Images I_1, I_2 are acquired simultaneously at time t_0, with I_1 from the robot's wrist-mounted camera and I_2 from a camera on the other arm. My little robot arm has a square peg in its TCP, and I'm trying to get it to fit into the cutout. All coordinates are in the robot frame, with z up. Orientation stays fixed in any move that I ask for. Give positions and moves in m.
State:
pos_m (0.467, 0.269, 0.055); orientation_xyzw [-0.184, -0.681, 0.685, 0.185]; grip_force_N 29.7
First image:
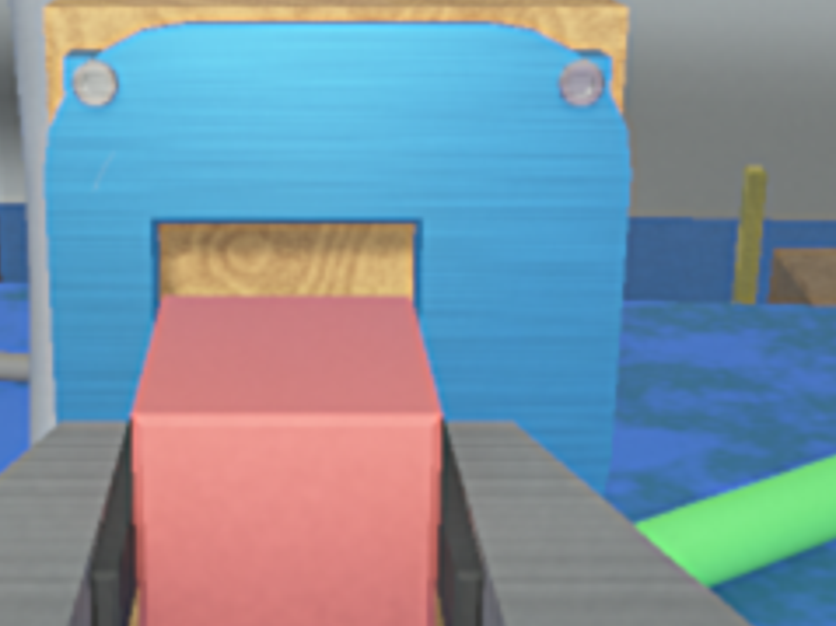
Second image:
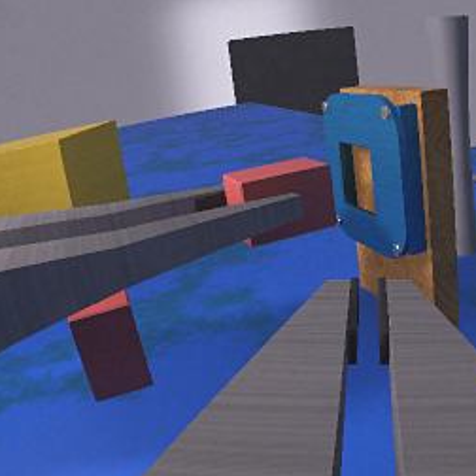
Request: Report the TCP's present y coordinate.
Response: 0.269 m
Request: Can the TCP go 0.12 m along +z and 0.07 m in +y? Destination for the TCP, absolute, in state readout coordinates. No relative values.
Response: (0.467, 0.339, 0.175)
